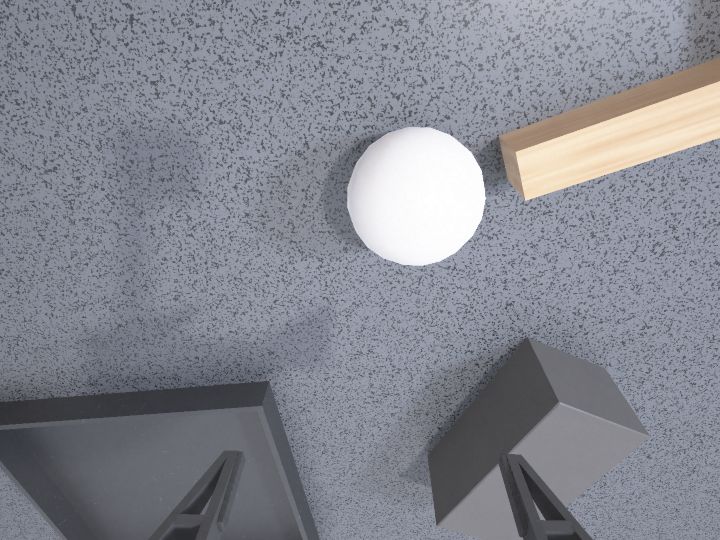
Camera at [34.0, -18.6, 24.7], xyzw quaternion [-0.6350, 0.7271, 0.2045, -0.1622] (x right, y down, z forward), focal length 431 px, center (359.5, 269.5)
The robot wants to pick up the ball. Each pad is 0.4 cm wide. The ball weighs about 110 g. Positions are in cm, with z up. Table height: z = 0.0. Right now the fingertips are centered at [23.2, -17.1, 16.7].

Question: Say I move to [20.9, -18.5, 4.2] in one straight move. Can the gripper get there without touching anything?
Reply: Yes.
